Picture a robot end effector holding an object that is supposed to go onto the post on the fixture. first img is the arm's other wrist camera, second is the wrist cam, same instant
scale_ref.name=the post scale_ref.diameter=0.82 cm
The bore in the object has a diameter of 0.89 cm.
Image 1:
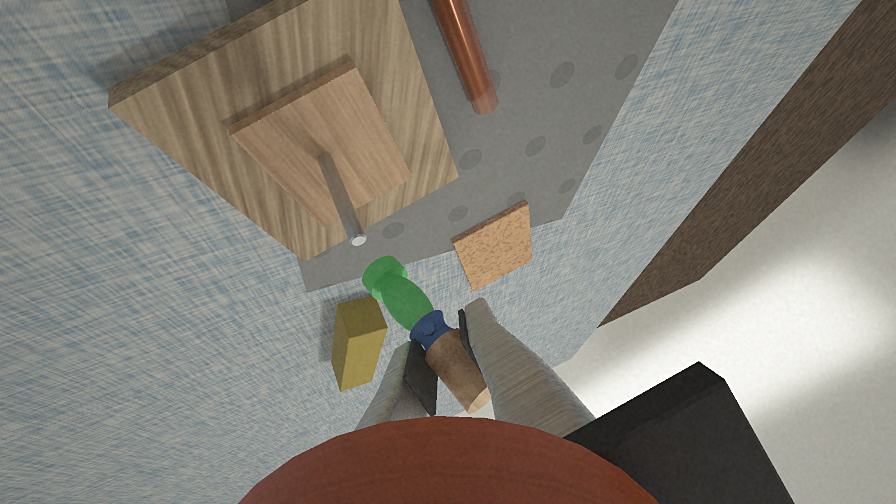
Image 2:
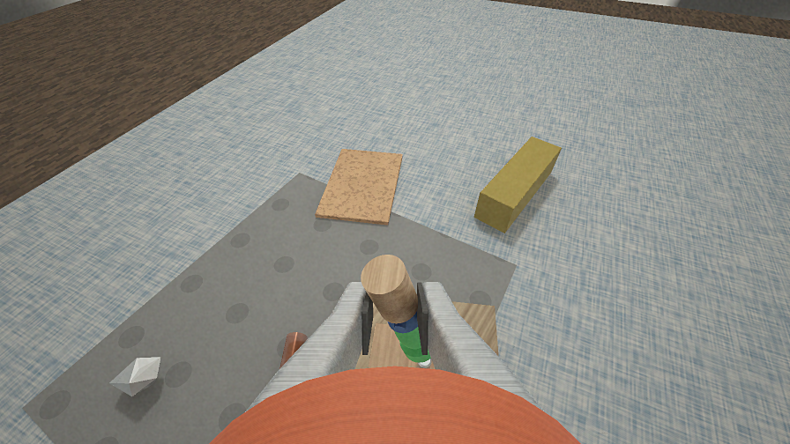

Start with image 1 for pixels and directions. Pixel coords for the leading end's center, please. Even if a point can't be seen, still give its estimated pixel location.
[379, 271]
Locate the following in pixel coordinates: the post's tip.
[358, 241]
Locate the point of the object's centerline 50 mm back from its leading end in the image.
[452, 355]
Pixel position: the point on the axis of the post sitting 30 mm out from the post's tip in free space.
[380, 293]
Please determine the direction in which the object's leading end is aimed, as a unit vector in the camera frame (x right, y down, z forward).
[-0.62, -0.59, 0.51]
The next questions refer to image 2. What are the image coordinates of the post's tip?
[424, 359]
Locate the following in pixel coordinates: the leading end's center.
[420, 345]
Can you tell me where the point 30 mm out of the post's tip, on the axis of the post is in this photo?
[428, 337]
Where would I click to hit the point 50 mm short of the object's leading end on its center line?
[395, 298]
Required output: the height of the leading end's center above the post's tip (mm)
21 mm
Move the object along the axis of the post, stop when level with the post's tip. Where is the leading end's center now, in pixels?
[418, 360]
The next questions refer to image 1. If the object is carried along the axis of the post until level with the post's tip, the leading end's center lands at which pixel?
[365, 236]
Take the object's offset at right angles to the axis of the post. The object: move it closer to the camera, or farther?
Farther
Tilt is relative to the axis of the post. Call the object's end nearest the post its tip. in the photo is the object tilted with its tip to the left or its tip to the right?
left
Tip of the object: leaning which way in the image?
Left
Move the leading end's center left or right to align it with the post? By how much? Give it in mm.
left, 3 mm
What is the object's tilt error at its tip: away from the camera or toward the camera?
The tip is off by 4.5° away from the camera.
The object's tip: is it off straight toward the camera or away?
Away, by 4.5°.
